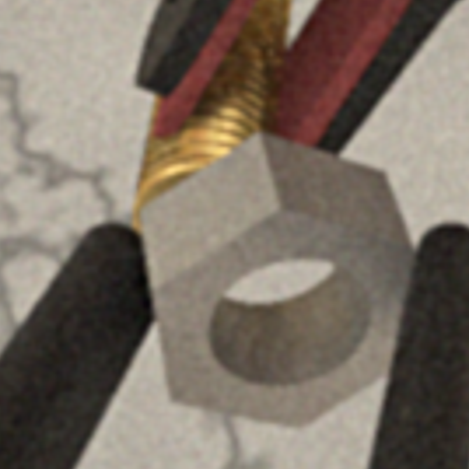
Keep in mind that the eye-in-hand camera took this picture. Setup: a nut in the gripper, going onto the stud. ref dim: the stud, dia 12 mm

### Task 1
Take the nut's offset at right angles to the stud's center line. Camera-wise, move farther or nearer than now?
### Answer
Farther
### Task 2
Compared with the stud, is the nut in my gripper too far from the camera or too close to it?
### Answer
It's too close to the camera.
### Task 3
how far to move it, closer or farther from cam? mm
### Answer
farther, 3 mm
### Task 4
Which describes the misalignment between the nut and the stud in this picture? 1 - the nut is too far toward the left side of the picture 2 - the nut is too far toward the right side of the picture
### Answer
2
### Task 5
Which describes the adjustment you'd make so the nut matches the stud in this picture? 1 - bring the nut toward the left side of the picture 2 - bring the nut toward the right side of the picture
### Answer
1
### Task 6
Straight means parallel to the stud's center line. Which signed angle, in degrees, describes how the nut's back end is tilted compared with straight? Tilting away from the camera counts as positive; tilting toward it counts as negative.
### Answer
-3°
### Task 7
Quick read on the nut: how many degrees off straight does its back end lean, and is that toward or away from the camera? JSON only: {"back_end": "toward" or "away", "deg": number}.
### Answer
{"back_end": "toward", "deg": 3}
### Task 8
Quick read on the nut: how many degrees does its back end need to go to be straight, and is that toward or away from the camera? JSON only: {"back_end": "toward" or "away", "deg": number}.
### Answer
{"back_end": "away", "deg": 3}
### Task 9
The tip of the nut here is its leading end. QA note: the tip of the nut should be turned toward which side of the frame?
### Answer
Right
